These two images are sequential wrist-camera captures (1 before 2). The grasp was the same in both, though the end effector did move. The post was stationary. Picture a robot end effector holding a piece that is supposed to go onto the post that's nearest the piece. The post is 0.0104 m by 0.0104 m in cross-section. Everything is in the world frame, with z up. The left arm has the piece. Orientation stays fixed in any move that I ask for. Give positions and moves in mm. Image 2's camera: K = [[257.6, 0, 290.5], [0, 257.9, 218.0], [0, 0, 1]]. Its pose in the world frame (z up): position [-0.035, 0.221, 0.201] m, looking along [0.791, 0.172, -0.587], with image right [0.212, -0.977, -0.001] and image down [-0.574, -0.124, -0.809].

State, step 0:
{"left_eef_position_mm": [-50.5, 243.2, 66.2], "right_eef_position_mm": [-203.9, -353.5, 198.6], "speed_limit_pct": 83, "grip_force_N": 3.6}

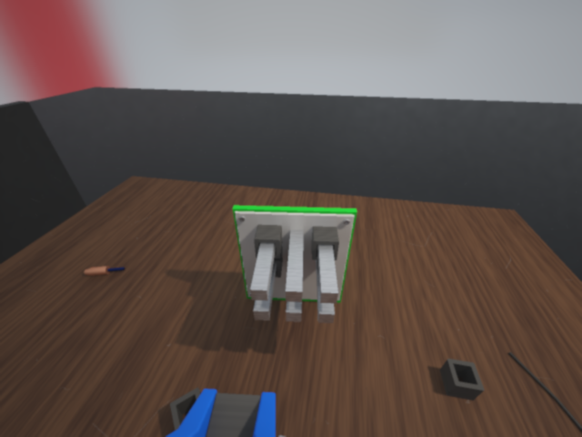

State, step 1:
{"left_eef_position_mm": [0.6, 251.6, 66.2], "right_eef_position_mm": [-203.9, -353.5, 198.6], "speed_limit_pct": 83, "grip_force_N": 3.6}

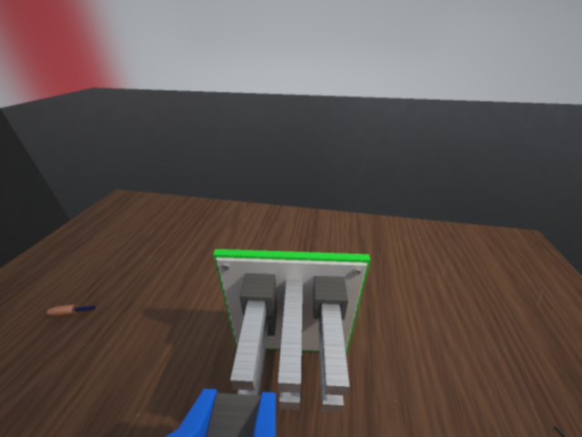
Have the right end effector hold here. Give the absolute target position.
[-203.9, -353.5, 198.6]
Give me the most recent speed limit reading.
83%
